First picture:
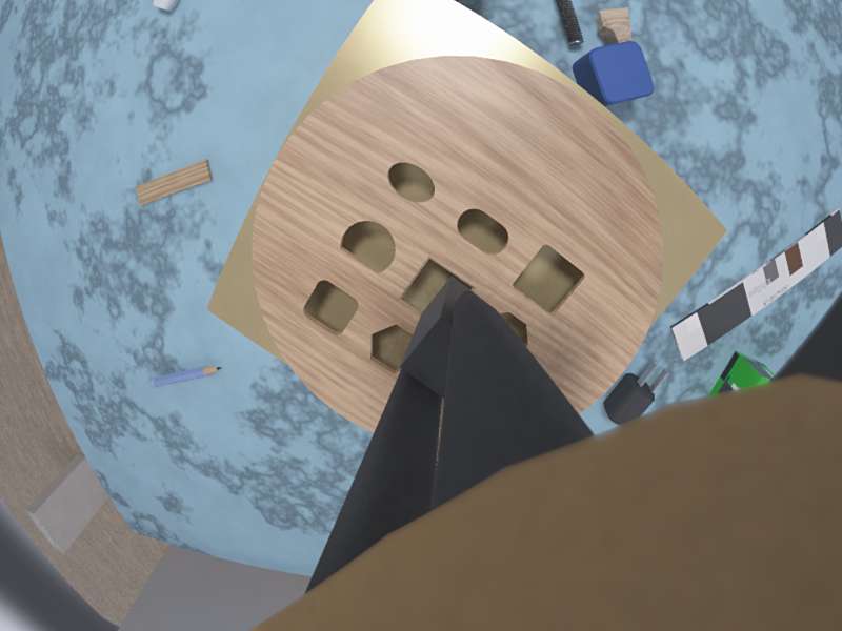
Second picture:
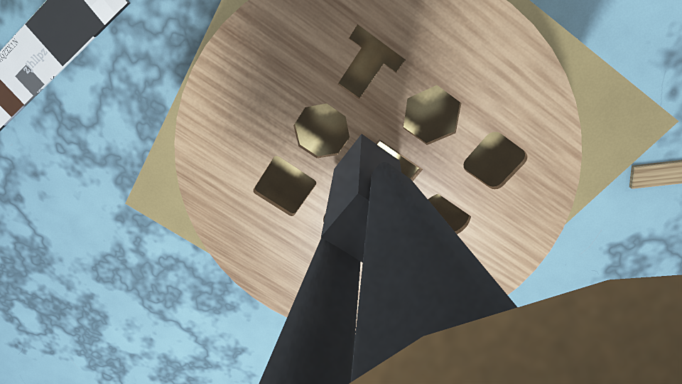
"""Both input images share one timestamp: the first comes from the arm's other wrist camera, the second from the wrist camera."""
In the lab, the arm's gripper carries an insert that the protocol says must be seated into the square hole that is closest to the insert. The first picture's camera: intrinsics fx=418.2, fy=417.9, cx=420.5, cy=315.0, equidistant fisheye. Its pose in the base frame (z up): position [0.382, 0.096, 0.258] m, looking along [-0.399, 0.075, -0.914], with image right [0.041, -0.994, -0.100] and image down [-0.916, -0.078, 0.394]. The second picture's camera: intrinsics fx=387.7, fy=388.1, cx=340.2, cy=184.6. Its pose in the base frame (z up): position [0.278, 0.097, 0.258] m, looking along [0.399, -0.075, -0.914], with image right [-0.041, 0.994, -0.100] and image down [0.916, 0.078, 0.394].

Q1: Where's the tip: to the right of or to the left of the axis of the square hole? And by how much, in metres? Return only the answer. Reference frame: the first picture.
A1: right, 0.0074 m
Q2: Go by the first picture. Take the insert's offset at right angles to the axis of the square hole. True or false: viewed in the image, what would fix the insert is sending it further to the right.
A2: False
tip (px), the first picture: [456, 309]
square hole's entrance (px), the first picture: [436, 294]
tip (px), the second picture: [366, 164]
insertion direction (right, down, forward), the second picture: [0.10, -0.39, 0.91]
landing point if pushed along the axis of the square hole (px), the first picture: [456, 307]
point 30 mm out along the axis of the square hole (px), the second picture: [385, 211]
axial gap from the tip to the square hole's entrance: 0.0020 m
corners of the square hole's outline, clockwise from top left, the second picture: [379, 141], [420, 169], [390, 205], [351, 179]
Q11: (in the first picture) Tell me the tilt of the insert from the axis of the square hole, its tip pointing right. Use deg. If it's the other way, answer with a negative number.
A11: 2
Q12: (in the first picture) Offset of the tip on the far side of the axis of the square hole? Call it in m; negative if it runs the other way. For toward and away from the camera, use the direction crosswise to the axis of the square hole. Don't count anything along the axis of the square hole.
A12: 0.0039
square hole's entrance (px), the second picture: [385, 174]
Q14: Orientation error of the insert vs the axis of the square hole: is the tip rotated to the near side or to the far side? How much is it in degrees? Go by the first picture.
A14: far side, 4 degrees
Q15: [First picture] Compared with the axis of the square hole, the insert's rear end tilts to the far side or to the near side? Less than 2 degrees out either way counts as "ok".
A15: near side
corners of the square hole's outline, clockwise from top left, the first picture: [429, 258], [473, 288], [442, 327], [400, 299]
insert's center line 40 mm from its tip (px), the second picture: [365, 225]
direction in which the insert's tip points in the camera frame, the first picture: [0.13, -0.32, 0.94]
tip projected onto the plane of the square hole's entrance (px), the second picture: [366, 162]
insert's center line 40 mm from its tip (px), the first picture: [447, 357]
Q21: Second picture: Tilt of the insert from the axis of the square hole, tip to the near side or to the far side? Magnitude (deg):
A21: near side, 4 degrees
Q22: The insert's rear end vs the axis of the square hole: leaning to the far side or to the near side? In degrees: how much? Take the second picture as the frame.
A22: far side, 4 degrees
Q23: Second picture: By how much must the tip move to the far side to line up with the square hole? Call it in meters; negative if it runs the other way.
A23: 0.0044
